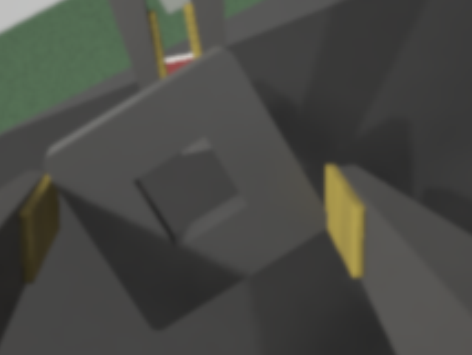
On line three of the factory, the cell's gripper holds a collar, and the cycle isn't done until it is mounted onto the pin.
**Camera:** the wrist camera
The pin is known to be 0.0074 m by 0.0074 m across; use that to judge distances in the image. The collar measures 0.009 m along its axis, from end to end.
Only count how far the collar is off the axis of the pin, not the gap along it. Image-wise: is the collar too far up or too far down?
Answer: Too far down

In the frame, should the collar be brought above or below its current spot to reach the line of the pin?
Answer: Above

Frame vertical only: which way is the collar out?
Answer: Toward the bottom

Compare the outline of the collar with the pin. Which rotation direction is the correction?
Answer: Clockwise

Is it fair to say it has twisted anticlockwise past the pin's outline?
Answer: Yes

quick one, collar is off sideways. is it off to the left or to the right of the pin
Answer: to the left

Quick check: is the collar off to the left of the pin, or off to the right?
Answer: It's off to the left.

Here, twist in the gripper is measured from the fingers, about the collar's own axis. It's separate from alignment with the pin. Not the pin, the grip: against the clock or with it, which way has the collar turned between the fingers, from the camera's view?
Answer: against
